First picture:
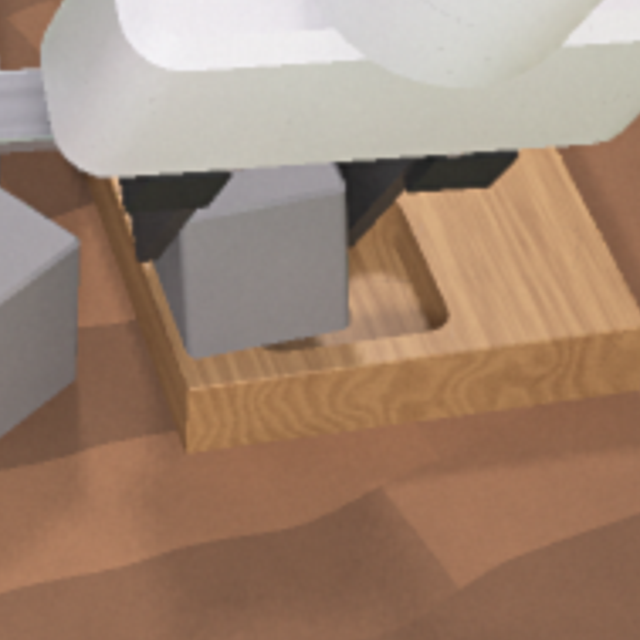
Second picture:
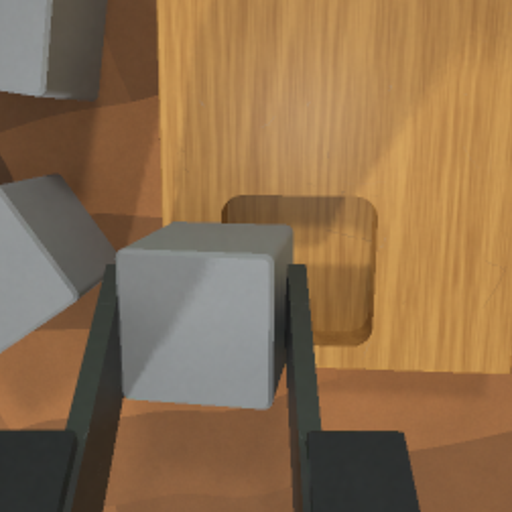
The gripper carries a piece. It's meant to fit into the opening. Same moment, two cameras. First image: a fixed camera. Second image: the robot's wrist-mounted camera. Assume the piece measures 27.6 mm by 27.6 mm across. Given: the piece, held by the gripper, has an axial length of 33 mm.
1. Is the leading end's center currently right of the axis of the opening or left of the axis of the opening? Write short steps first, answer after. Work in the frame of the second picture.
Leading end at (230, 284), opening at (297, 272)
Gap along the axis ≈ 1.2 mm
Pushed straight in, it lands at (231, 283)
Its miss has a component of 66.3 px left
Scale that way ≈ 4.51 px/mm
Offset = 66.3 / 4.51 = 14.7 mm
So: Left
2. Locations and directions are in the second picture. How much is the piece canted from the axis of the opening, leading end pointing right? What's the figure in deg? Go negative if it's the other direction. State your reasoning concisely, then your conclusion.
Leading end at (230, 284)
30 mm back along its center line: (197, 326)
If it were straight, that would be at (211, 327)
The difference has a component of 13.7 px left
At about 5.64 px/mm, that's 13.7 / 5.64 = 2.4 mm
Its tail end leans asin(2.4 / 30) = 5° that way, so its leading end points right
So: 5
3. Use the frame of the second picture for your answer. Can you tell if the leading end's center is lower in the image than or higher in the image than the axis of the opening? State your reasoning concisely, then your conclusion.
Leading end at (230, 284), opening at (297, 272)
Gap along the axis ≈ 1.2 mm
Pushed straight in, it lands at (231, 283)
Its miss has a component of 12.2 px down in the image
Scale that way ≈ 4.39 px/mm
Offset = 12.2 / 4.39 = 2.8 mm
So: Lower
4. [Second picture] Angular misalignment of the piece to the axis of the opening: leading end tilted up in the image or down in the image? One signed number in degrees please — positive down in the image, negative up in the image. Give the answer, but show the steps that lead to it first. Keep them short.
Leading end at (230, 284)
30 mm back along its center line: (197, 326)
If it were straight, that would be at (211, 327)
The difference has a component of 0.5 px up in the image
At about 5.44 px/mm, that's 0.5 / 5.44 = 0.1 mm
Its tail end leans asin(0.1 / 30) = 0° that way
So: 0
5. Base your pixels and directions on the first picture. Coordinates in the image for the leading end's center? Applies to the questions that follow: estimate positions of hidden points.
(247, 289)
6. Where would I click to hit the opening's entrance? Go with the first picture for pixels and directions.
(327, 271)
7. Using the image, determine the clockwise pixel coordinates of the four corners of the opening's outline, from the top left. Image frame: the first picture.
(203, 216), (394, 190), (457, 328), (258, 355)
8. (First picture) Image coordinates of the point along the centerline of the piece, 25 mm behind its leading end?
(242, 182)
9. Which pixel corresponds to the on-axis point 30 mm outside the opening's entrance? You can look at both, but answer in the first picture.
(337, 140)
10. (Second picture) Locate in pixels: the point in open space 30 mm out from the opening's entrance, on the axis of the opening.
(295, 311)
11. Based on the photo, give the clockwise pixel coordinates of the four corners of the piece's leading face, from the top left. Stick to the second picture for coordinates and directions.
(172, 224), (290, 228), (288, 344), (174, 337)
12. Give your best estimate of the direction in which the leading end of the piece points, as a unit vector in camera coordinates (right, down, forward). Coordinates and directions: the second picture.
[0.16, -0.21, 0.96]
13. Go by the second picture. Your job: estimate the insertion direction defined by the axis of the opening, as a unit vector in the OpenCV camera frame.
[0.08, -0.21, 0.97]
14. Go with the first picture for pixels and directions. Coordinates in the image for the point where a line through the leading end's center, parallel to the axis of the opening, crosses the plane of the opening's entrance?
(247, 294)
